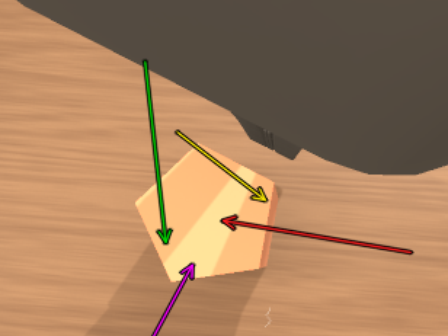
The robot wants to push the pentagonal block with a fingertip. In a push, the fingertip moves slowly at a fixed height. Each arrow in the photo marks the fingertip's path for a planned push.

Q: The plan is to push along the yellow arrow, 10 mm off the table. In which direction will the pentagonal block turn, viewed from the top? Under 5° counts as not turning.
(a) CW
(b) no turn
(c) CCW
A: a

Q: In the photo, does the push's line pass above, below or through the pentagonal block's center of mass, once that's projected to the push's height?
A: Above it

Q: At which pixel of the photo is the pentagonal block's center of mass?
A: (218, 220)

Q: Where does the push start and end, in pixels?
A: From (177, 132) to (265, 200)
